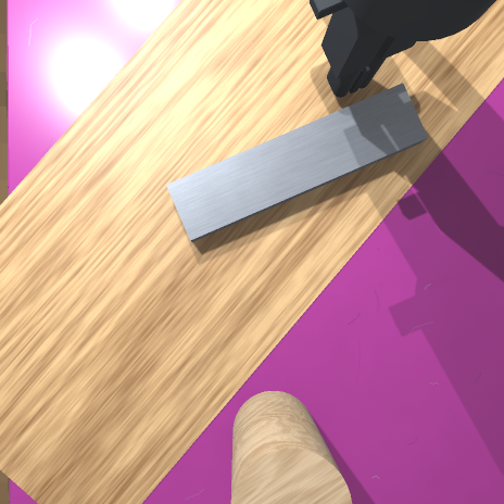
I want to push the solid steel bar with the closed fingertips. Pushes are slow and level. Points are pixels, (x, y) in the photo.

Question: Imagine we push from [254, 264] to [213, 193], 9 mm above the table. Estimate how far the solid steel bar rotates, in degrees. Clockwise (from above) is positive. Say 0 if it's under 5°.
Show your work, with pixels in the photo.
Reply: In the photo, it goes mostly up.
The center of mass is at [296, 163].
The push's line passes left of the center of mass.
Pushing up, left of the center of mass, turns it clockwise.
Answer: 18
